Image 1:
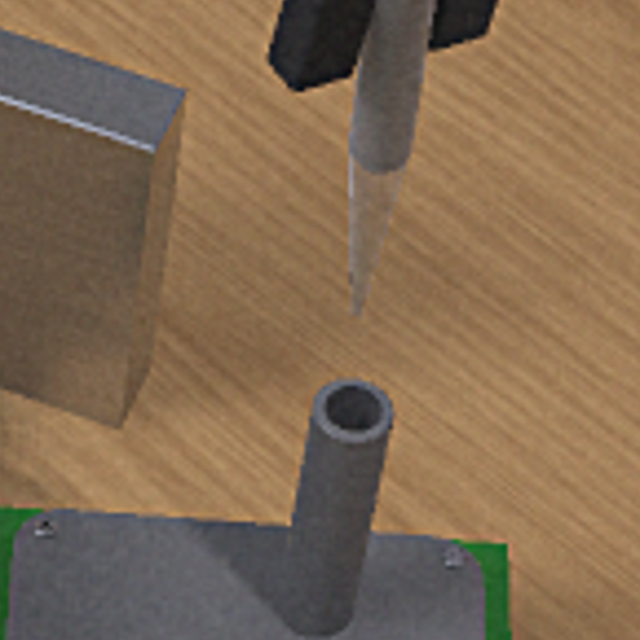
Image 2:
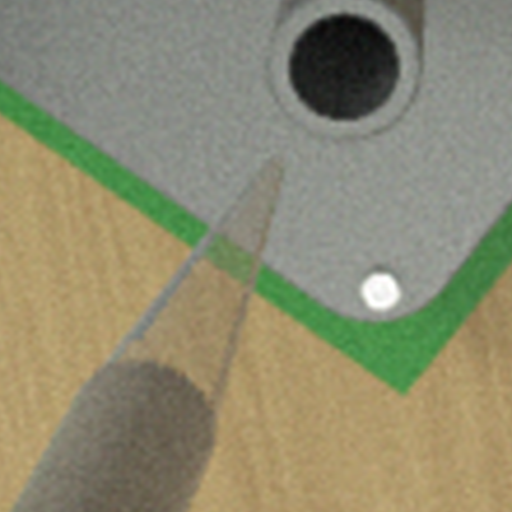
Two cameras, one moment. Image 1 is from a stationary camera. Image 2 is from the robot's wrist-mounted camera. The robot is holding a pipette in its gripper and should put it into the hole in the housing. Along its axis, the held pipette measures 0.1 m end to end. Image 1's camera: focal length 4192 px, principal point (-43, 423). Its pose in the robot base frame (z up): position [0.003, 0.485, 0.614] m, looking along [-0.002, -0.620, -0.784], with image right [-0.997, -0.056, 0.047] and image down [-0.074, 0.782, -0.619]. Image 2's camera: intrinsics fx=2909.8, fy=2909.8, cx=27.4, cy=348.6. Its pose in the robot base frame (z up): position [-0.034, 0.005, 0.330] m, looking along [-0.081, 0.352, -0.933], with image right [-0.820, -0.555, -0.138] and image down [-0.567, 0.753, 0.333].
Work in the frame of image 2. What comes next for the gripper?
Swing the pipette's tail end 7 deg right and 5 deg up in the image, pivoting on its tip. Move the pipette 4.3 mm right and 1.0 mm up in the image. Then slide it straight in.
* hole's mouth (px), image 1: (353, 408)
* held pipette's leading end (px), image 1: (356, 312)
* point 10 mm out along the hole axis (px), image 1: (361, 370)
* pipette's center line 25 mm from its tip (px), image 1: (369, 225)
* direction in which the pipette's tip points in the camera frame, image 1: [0.01, 0.51, 0.86]
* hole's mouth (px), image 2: (344, 67)
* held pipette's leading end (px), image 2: (273, 167)
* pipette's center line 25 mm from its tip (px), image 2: (209, 295)
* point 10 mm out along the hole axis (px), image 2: (339, 97)
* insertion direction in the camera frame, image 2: [0.14, -0.33, 0.93]
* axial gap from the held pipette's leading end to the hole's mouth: 28.1 mm
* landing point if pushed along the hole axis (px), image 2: (293, 77)
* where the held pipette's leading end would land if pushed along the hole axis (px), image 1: (335, 423)

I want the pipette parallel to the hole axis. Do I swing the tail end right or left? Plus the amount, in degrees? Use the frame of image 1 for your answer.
1 deg right
